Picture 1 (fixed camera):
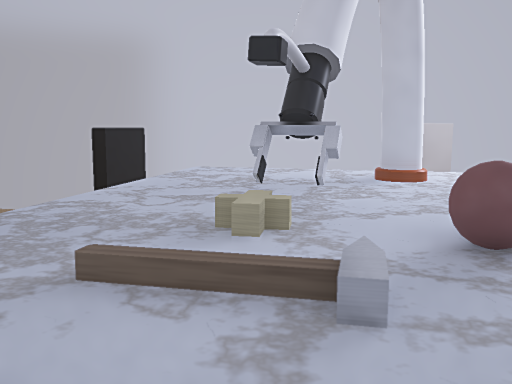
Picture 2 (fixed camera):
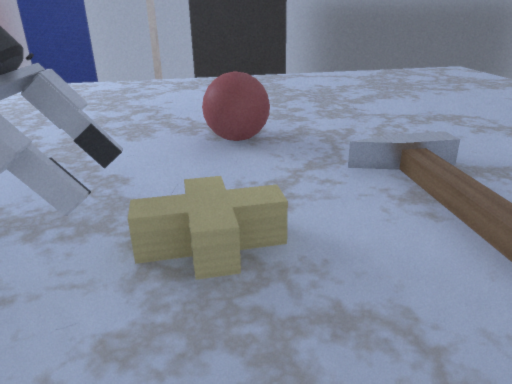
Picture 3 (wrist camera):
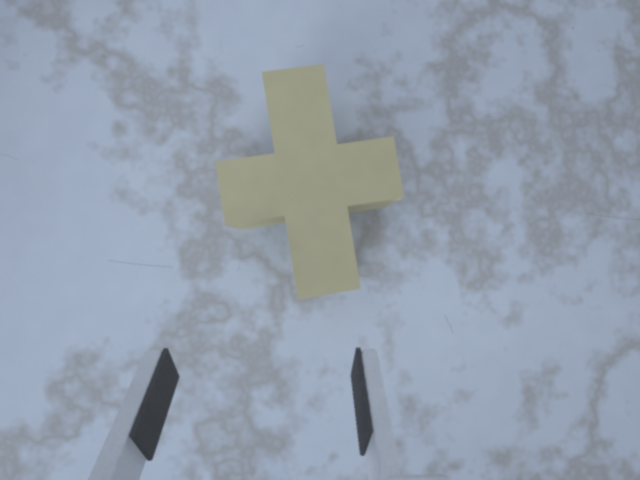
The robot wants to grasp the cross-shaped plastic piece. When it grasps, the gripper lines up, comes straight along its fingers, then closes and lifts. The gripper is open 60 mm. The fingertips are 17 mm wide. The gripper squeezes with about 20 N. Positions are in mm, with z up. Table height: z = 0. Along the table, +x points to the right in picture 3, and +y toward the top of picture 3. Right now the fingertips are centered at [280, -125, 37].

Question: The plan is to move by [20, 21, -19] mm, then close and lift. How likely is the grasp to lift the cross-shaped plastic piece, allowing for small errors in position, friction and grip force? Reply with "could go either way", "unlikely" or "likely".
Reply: likely

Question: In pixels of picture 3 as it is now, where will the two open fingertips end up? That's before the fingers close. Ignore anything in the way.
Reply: [244, 291] and [392, 292]

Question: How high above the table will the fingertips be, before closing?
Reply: 19 mm

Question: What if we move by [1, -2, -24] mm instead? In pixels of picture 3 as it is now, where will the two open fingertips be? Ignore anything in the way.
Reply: [199, 347] and [344, 347]

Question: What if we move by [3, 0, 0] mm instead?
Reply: [183, 362] and [360, 361]

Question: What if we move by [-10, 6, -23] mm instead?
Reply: [172, 328] and [320, 328]

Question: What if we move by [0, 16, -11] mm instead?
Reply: [186, 308] and [348, 308]

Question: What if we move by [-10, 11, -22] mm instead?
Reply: [170, 316] and [319, 316]

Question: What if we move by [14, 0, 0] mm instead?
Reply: [216, 361] and [392, 360]

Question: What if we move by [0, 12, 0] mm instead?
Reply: [175, 325] and [352, 325]
